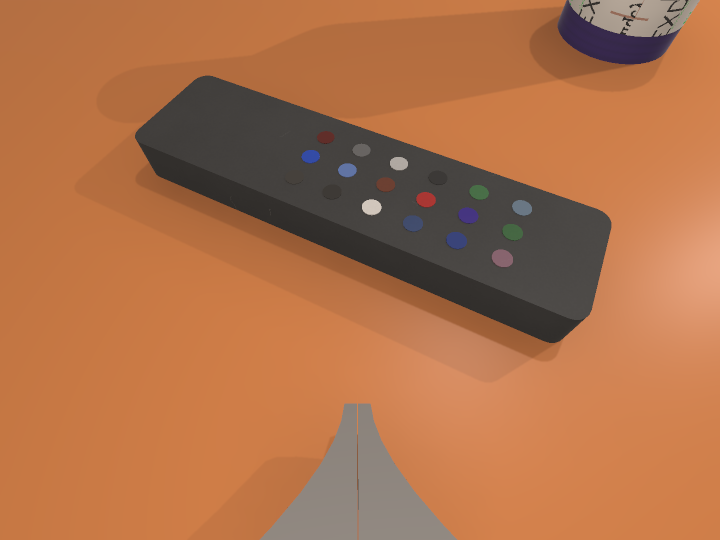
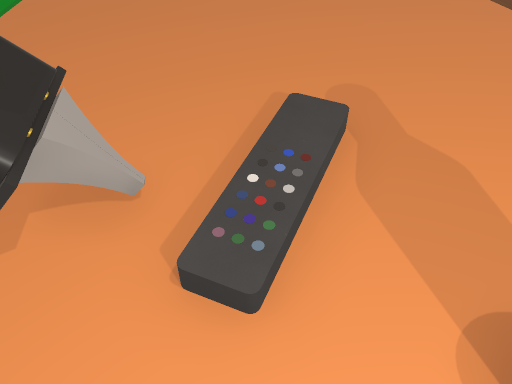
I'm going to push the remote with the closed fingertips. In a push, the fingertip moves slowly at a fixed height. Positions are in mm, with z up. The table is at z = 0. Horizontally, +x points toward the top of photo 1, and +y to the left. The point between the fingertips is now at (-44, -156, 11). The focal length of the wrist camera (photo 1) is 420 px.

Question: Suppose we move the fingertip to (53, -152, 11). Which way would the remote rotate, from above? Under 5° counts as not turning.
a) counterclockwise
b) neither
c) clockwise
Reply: b

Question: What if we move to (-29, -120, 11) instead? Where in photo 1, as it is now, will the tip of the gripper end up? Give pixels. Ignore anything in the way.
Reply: (236, 371)
